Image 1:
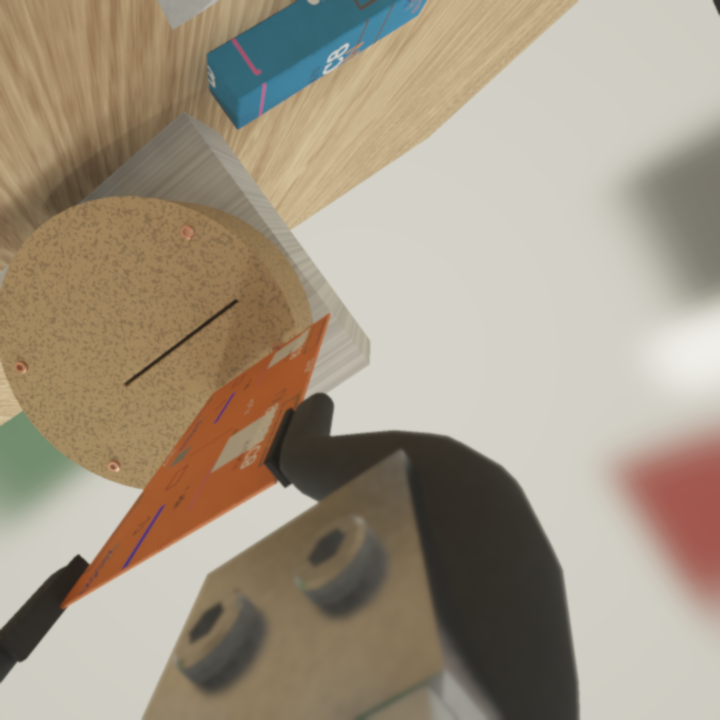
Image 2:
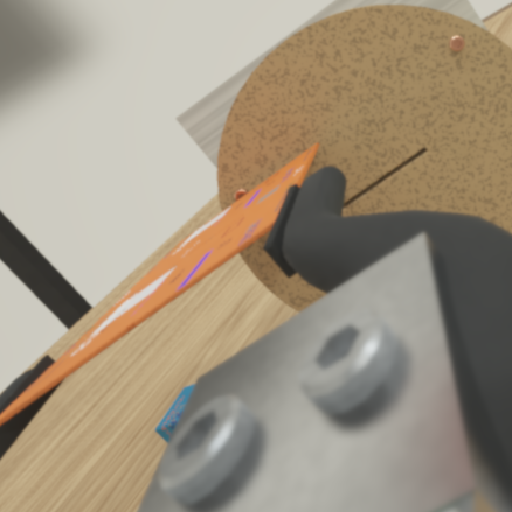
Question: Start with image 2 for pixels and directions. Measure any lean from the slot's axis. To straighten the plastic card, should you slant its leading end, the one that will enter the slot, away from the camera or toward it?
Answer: toward
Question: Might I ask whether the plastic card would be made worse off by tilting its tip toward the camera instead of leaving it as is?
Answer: No
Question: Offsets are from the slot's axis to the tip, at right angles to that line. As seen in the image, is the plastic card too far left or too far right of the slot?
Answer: Too far left
